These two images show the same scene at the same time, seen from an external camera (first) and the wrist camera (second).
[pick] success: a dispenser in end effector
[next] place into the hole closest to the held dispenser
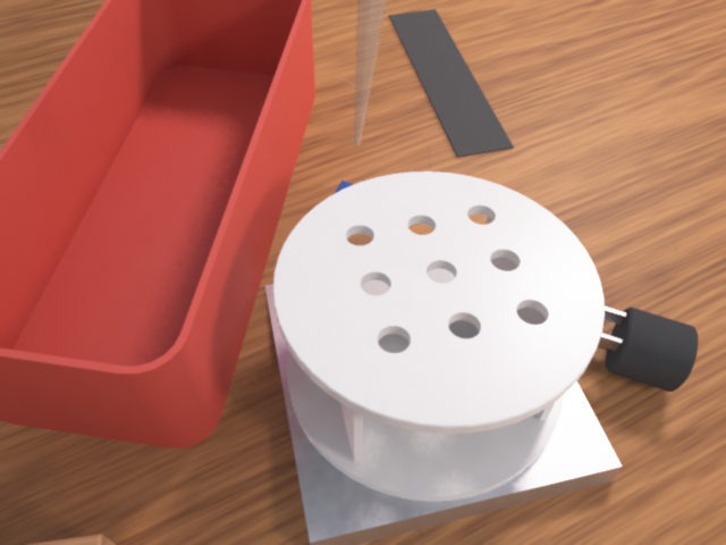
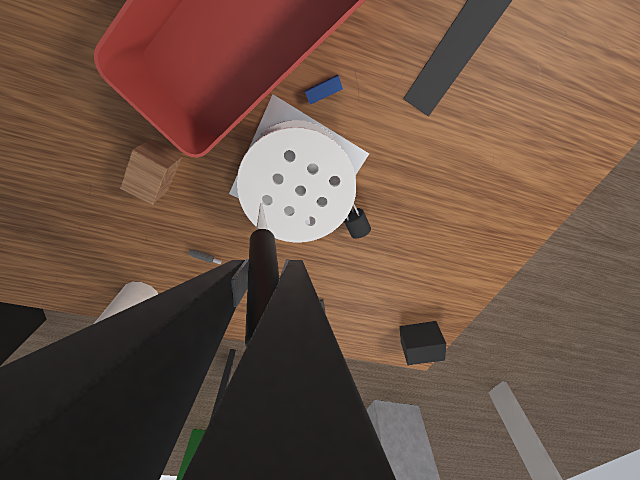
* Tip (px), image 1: (356, 143)
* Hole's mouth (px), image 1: (375, 283)
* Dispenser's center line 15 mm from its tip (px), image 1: (362, 87)
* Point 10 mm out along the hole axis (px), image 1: (376, 263)
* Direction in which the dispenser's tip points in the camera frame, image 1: [-0.10, 0.72, 0.69]
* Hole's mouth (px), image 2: (277, 179)
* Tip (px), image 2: (261, 203)
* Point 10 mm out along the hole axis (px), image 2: (277, 182)
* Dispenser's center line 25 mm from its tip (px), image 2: (261, 219)
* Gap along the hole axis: 59.3 mm
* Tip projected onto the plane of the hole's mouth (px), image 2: (269, 178)
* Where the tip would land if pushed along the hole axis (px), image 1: (357, 294)
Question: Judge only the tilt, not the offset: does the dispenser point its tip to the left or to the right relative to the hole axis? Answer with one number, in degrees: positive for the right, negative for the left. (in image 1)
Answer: -5.5
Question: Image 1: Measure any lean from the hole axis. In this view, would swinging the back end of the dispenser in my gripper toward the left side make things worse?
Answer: No
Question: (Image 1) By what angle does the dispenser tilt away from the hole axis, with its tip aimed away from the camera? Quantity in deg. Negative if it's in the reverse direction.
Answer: -5.3
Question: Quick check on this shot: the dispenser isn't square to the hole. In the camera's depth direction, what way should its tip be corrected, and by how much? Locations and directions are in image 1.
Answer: Away from the camera, 5.3°
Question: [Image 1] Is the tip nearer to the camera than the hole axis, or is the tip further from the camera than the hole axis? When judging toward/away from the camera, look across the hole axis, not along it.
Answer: Nearer
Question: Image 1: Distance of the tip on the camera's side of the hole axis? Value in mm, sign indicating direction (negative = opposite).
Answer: 4.5
